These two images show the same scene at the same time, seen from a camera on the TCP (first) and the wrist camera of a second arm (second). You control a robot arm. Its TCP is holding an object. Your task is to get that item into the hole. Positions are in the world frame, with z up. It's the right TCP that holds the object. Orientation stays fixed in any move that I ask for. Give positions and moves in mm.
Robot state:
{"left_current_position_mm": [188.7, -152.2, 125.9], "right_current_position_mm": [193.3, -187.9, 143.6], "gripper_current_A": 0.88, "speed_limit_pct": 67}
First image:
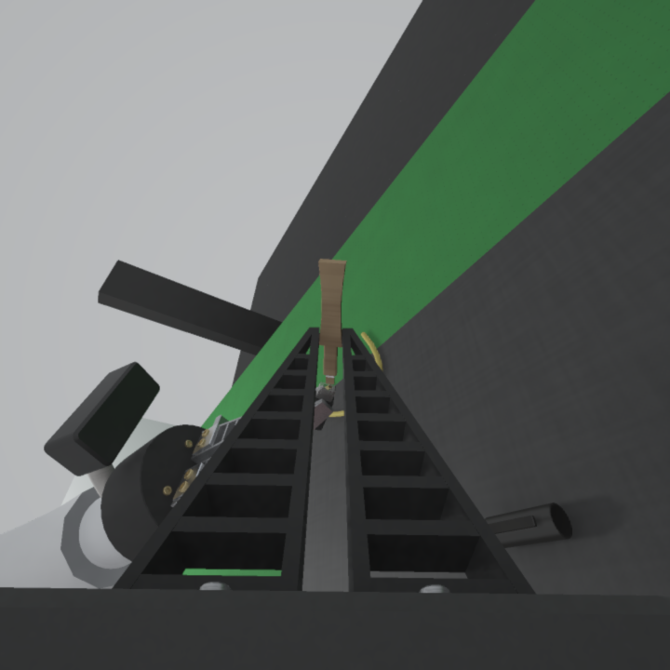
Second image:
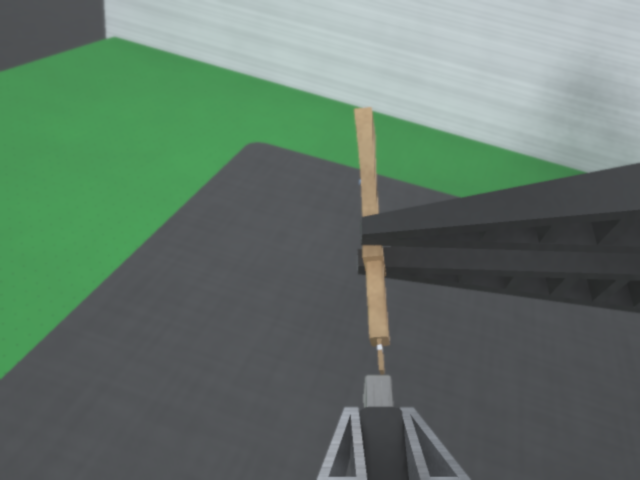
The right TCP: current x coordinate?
193.3 mm
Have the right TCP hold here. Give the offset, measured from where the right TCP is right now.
[0.0, 0.0, 0.0]
